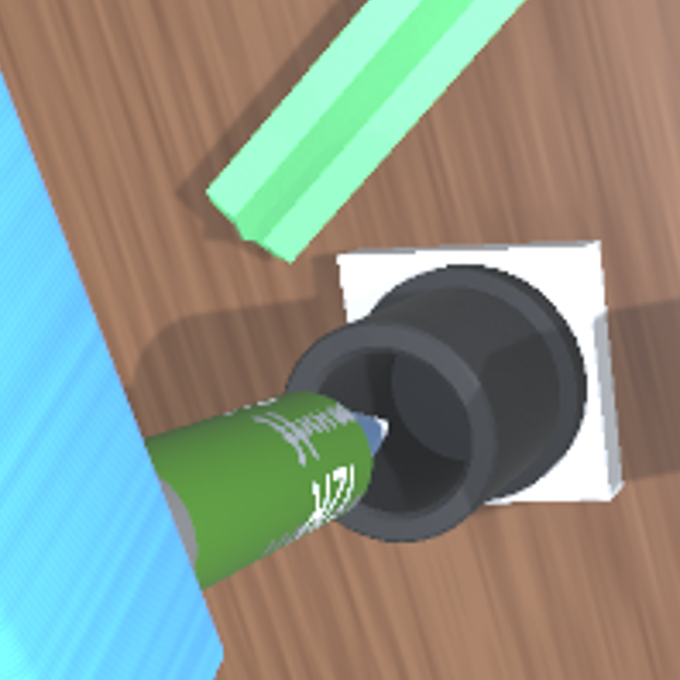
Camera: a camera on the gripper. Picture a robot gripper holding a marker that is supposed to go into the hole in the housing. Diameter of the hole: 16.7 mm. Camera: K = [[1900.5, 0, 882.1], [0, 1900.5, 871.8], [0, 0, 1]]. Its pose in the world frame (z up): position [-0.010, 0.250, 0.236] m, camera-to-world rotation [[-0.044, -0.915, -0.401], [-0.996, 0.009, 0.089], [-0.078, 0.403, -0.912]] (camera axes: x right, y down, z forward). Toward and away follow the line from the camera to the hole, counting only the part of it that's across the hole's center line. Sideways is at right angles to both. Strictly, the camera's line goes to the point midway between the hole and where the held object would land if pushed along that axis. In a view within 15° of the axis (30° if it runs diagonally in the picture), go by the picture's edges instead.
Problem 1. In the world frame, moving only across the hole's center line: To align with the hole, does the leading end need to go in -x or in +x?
-x

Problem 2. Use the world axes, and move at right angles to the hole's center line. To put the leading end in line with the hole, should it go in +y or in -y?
+y

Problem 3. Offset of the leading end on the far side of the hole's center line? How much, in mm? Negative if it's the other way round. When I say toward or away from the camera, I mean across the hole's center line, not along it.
-3.2

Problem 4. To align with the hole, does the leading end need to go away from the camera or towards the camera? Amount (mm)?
3.2 mm away

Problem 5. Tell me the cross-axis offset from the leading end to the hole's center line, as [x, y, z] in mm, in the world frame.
[-2.4, 2.4, 0.0]

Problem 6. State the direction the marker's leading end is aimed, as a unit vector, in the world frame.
[-0.07, 0.05, -1.00]

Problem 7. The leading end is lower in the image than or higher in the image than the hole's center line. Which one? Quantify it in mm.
1.0 mm higher

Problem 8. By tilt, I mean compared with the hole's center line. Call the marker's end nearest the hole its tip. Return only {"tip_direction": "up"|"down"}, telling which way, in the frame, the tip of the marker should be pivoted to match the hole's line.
{"tip_direction": "up"}

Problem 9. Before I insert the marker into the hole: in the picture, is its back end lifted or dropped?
Lifted

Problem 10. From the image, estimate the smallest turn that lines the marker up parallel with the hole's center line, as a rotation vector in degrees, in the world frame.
[-3, -4, 0]

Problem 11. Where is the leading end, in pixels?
(382, 425)

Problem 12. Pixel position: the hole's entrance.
(387, 435)

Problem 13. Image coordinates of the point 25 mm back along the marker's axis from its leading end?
(302, 459)

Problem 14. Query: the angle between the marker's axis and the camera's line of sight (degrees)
18

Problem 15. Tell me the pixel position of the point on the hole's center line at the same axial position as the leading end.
(362, 450)

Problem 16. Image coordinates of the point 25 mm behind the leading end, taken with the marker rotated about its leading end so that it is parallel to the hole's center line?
(292, 479)

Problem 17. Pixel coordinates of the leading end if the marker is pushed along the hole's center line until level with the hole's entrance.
(406, 411)
